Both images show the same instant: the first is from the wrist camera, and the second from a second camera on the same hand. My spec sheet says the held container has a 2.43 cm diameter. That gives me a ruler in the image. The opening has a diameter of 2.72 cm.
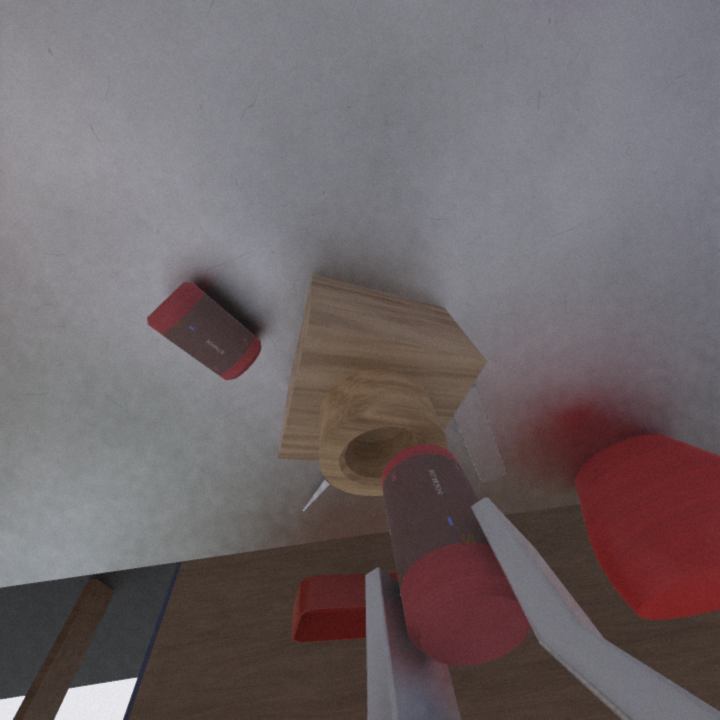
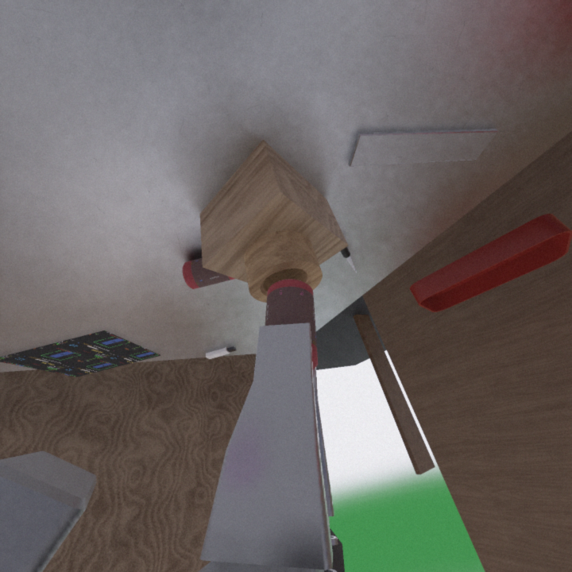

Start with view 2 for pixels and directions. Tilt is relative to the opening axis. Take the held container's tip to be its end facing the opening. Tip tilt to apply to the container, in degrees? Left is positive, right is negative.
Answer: +12.4°
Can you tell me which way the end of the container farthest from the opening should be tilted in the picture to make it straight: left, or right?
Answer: Right
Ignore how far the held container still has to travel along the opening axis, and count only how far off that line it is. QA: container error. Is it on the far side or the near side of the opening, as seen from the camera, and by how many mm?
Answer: Near side, 10.3 mm
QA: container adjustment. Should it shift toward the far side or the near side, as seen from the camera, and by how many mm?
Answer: Far side, 10.3 mm
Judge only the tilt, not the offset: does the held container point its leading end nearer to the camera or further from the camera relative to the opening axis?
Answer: Further
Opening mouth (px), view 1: [384, 458]
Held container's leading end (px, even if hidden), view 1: [419, 473]
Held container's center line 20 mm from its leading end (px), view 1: [439, 529]
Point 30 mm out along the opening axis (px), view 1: [403, 553]
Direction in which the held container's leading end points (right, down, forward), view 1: [-0.06, -0.35, 0.94]
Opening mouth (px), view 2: [286, 284]
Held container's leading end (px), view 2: [290, 290]
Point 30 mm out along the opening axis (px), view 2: [298, 331]
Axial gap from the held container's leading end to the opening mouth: 10.5 mm
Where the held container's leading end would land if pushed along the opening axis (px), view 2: [286, 274]
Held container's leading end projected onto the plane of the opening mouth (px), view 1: [411, 446]
